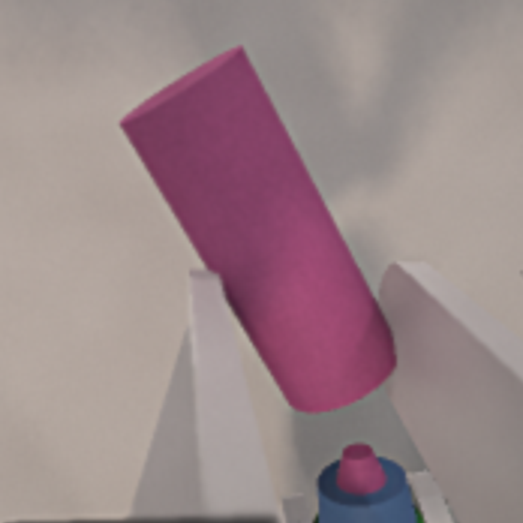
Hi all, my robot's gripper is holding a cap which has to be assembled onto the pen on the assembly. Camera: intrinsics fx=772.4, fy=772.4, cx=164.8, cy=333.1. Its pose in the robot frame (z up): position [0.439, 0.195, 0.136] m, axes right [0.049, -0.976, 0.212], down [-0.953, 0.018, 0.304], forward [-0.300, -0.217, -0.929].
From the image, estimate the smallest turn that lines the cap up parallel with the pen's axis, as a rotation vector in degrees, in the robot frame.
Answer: [2, -4, -18]
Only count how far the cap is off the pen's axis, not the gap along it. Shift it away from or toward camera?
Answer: Toward
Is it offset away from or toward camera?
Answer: Away
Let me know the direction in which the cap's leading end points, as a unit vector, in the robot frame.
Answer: [-0.83, -0.56, 0.04]
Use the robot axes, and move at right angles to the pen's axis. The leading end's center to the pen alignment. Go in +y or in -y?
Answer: +y
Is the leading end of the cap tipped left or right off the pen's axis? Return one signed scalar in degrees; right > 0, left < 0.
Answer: +19
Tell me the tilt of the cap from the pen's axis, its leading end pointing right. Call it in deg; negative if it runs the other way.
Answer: +19
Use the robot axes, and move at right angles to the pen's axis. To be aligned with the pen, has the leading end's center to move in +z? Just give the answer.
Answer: Yes
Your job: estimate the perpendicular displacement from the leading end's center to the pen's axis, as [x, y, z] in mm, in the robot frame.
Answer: [-0.5, 1.3, 5.2]
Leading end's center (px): [342, 373]
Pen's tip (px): [357, 451]
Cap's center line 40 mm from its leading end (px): [206, 132]
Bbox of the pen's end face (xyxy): [342, 443, 372, 459]
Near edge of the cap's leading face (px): [347, 406]
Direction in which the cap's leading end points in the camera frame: [0.51, 0.79, 0.33]
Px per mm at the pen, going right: 7.1
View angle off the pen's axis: 57°
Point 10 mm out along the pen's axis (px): [349, 390]
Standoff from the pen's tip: 10.0 mm
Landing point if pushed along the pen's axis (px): [350, 432]
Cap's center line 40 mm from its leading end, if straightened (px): [304, 93]
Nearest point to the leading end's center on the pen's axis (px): [349, 390]
